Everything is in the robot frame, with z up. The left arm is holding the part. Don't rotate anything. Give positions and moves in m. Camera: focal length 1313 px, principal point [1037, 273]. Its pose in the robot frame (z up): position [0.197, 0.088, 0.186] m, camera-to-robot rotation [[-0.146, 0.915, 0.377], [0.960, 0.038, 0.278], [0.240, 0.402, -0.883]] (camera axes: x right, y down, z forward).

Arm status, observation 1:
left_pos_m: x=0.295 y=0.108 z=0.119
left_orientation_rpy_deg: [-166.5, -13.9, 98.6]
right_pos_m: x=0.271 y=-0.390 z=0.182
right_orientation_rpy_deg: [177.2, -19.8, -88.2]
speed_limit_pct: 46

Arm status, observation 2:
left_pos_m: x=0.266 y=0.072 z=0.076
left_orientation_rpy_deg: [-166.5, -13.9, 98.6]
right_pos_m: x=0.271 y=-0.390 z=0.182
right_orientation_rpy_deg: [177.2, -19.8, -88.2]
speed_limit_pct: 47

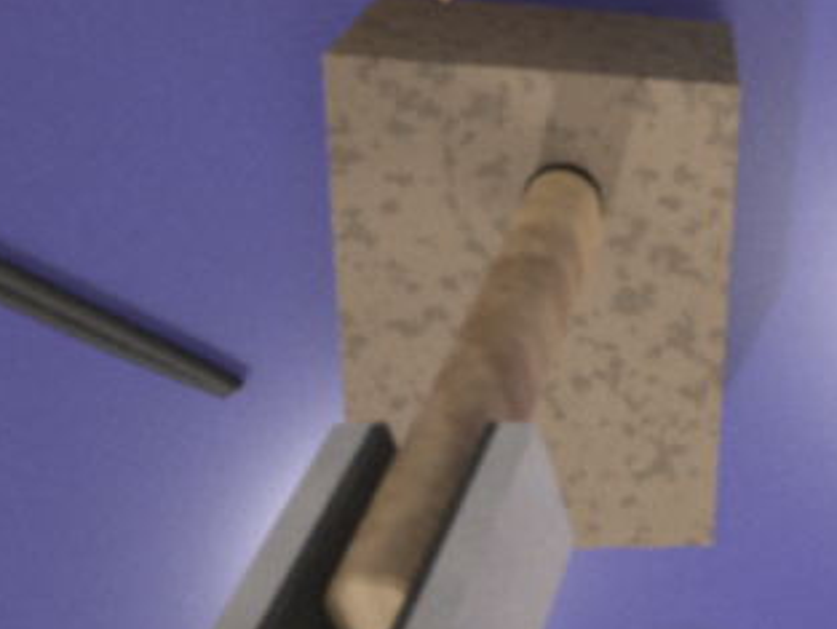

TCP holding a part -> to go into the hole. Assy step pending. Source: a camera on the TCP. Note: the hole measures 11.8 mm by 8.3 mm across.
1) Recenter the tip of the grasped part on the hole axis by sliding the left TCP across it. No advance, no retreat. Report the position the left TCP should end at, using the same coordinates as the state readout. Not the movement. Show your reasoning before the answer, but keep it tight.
Now at x=0.266 y=0.072 z=0.076
Move by x=0.001 y=-0.001 z=0.000
x: 0.266 + 0.001 = 0.267
y: 0.072 - 0.001 = 0.071
z: 0.076 + 0.000 = 0.076
Answer: x=0.267 y=0.071 z=0.076
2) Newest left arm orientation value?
[-166.5, -13.9, 98.6]
